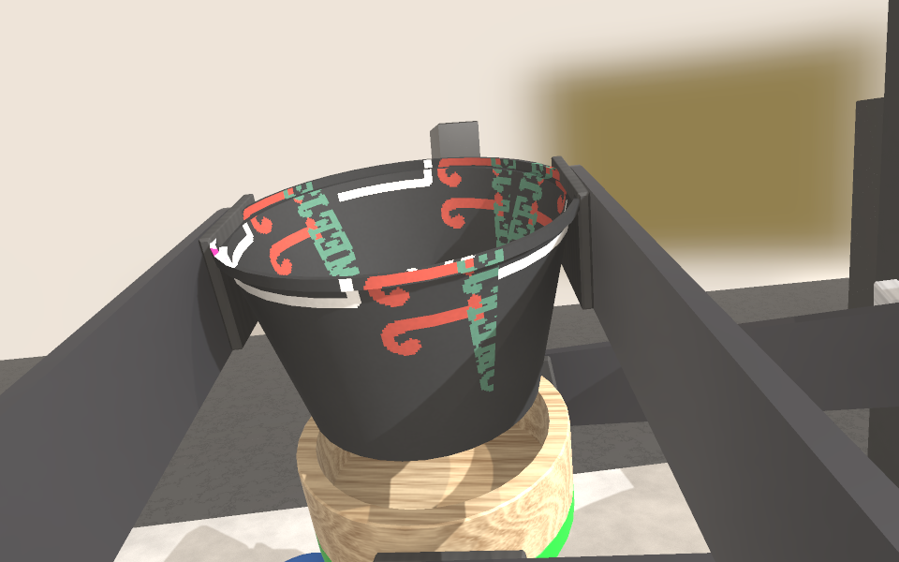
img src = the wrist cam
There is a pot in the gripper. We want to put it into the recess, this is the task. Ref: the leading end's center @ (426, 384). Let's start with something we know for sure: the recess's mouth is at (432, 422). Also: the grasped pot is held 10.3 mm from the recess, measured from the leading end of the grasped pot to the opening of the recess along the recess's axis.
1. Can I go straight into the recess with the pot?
Yes. It's lined up and straight, so guide it straight in.
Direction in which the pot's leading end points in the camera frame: [0.12, 0.91, 0.40]
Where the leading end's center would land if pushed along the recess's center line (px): (432, 422)
